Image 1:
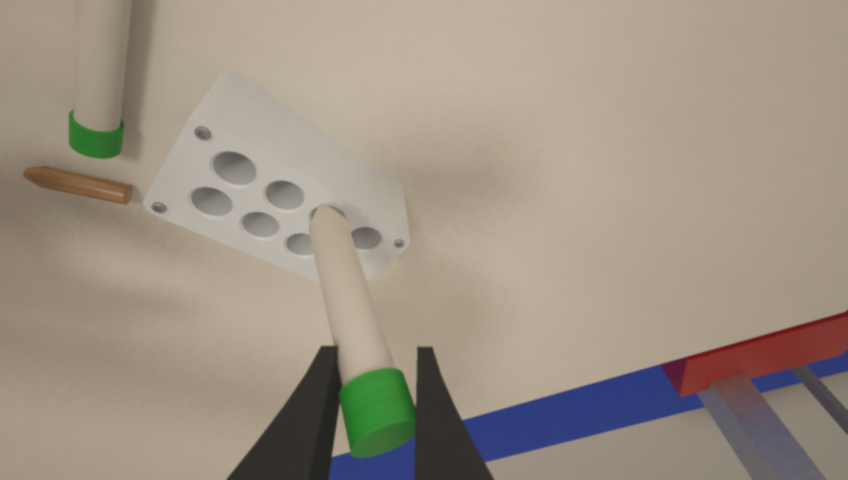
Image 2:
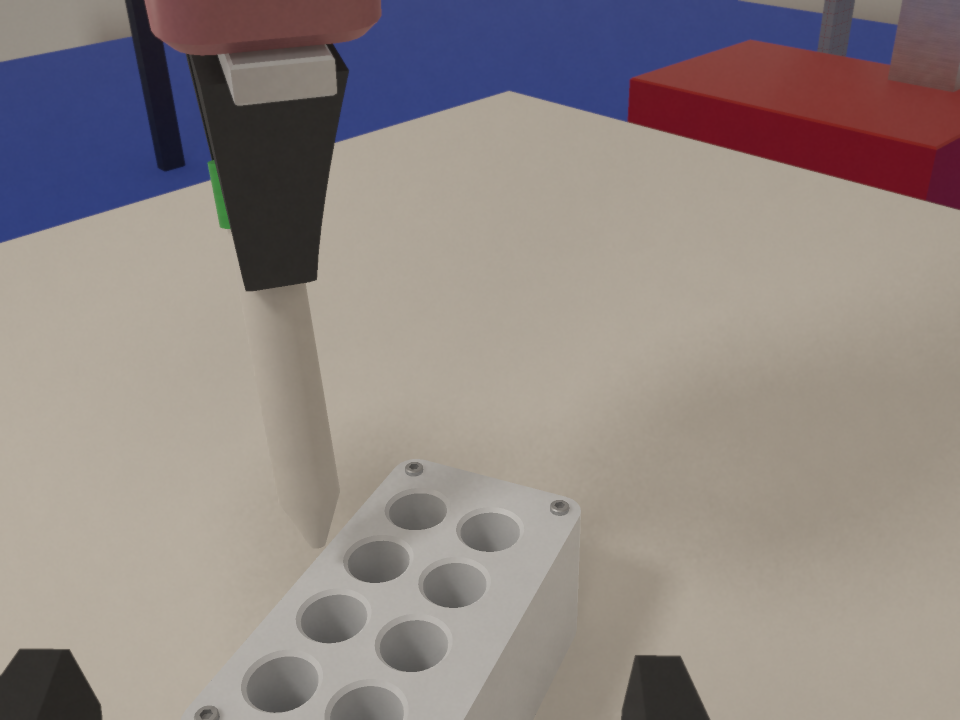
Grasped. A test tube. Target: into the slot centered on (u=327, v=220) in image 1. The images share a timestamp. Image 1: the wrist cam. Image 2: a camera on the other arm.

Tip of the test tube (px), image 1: (322, 207)
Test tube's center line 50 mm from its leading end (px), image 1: (350, 306)
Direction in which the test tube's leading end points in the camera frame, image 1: [-0.35, -0.66, 0.67]
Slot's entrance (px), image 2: (378, 558)
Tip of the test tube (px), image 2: (318, 544)
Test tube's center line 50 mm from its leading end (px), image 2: (281, 339)
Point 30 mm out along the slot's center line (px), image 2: (368, 456)
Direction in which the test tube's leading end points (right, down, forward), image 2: [0.11, 0.95, 0.31]
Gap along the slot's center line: 0.76 cm
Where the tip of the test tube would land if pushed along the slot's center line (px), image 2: (321, 569)
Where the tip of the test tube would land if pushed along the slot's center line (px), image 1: (324, 195)
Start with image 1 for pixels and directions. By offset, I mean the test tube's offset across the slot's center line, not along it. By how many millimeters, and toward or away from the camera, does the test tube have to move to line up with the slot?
13.4 mm away from the camera.
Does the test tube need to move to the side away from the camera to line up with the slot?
Yes
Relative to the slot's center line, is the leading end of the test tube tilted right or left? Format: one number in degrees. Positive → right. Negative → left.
-13
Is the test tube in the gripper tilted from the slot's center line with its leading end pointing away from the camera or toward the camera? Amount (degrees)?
Away, 4°
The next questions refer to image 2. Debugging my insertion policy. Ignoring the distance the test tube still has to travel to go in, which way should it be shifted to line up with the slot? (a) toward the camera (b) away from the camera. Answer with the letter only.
b
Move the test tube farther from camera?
Yes
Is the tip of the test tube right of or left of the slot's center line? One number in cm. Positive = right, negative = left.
-1.36
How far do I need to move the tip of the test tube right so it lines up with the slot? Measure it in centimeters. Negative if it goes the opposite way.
+1.36
